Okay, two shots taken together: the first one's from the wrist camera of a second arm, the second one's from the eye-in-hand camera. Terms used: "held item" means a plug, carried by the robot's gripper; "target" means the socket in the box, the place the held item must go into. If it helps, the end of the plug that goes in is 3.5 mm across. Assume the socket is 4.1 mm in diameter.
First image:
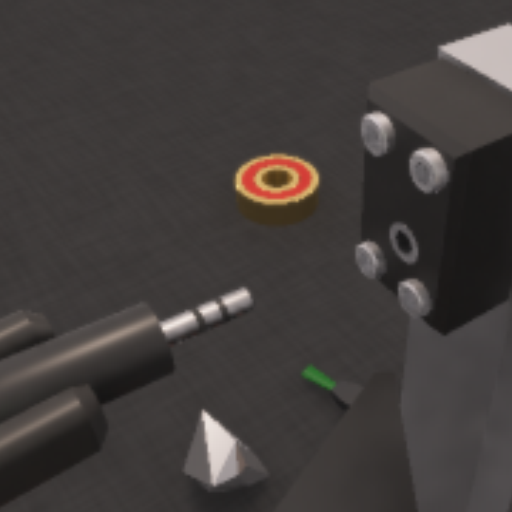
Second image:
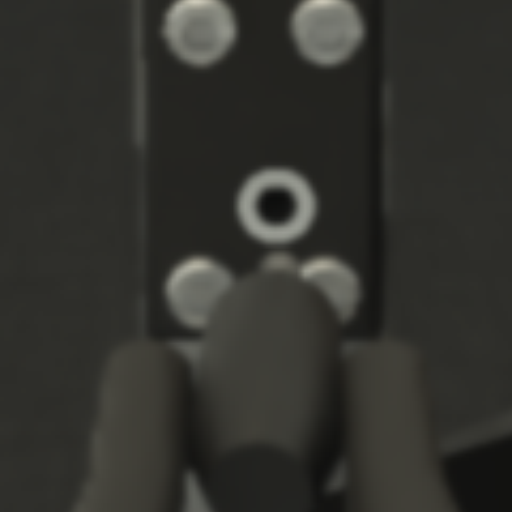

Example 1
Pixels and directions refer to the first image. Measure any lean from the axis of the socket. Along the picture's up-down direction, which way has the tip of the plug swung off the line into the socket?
Downward

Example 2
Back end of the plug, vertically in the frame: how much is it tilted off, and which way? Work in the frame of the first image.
2°, up

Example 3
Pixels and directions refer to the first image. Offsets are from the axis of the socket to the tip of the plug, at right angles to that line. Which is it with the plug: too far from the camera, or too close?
Too close to the camera, 2.7 mm.

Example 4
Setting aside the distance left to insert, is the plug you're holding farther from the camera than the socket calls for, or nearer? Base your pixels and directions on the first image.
Nearer

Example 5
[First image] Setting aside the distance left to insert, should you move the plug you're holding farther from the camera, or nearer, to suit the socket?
Farther

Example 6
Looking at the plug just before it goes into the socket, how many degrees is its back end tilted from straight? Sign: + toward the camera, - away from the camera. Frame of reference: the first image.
-2°

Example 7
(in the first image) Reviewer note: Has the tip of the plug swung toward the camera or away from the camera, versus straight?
The tip has swung 2° toward the camera.

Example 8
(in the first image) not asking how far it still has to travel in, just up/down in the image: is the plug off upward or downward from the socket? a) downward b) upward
b
